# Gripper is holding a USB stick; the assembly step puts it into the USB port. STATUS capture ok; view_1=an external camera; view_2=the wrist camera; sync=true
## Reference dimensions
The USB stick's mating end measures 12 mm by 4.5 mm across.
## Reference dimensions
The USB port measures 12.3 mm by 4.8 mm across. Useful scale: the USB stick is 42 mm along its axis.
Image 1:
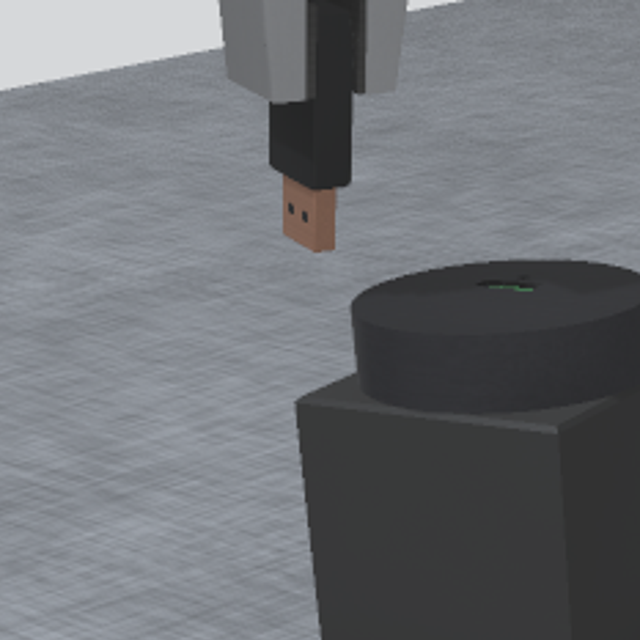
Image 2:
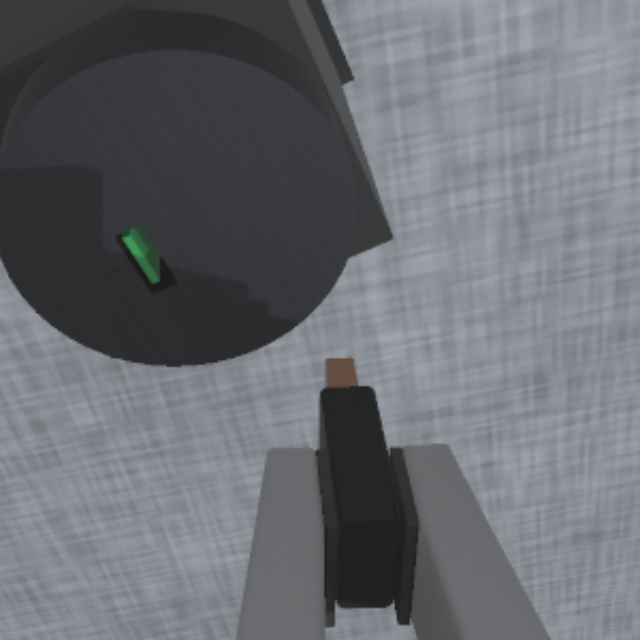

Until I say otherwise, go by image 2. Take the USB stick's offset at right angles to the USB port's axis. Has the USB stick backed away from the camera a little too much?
Yes

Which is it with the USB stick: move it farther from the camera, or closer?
Move it closer to the camera, 23 mm.
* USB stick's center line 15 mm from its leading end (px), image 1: [309, 160]
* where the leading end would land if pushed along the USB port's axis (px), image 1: [314, 295]
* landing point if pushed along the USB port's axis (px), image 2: [330, 351]

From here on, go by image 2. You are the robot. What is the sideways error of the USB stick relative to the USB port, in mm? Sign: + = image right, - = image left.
+28 mm

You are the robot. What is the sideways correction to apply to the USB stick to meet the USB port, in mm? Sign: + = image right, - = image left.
-28 mm
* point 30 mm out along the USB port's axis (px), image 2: [146, 385]
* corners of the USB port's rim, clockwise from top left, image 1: [473, 285], [487, 279], [543, 284], [529, 290]
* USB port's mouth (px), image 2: [146, 260]

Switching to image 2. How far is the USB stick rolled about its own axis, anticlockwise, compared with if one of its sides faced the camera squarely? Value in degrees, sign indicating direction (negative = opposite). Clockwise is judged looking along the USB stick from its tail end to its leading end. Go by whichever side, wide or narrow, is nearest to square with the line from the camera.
-9
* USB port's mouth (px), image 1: [508, 284]

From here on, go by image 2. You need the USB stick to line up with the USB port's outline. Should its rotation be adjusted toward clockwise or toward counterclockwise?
It should be adjusted toward counterclockwise.

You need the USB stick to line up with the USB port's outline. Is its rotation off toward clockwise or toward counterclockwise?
It's off toward clockwise.

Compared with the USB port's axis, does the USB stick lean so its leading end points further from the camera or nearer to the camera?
further

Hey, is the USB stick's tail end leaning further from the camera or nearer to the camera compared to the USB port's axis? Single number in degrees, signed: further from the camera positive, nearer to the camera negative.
-8
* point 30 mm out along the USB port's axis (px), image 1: [496, 116]
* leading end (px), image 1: [308, 242]
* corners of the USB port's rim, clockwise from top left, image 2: [113, 237], [140, 224], [178, 283], [152, 294]
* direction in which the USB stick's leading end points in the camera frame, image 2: [-0.02, -0.54, 0.84]

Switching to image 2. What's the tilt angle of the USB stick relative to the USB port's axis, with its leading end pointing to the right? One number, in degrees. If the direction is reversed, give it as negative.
3

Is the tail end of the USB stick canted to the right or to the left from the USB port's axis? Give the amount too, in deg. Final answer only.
3 deg left
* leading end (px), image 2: [338, 388]

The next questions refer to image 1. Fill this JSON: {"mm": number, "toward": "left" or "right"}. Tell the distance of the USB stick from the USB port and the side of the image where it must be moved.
{"mm": 36, "toward": "right"}

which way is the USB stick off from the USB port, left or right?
left
